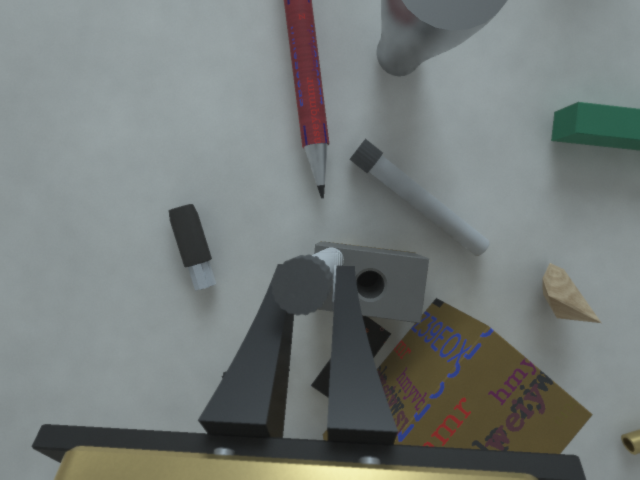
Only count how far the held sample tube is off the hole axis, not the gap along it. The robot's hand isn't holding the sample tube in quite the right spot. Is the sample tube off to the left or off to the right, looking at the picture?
It's off to the left.

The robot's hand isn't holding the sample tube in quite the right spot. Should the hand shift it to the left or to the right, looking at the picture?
It should shift it to the right.

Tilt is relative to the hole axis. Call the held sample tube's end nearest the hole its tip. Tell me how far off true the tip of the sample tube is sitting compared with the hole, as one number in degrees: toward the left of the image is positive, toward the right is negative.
-3°

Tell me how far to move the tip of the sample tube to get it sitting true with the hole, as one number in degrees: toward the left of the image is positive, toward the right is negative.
3°

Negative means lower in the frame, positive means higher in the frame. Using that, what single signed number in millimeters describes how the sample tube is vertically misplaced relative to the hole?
+13.0 mm

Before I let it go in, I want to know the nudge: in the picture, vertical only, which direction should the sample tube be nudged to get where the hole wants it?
Down
